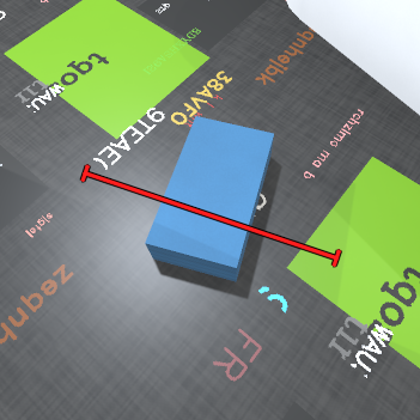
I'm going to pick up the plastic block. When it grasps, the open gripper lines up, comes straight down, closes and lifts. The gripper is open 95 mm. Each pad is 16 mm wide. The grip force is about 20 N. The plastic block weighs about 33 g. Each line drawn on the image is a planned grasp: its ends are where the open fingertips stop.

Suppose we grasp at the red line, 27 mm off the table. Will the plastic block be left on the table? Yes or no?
Yes
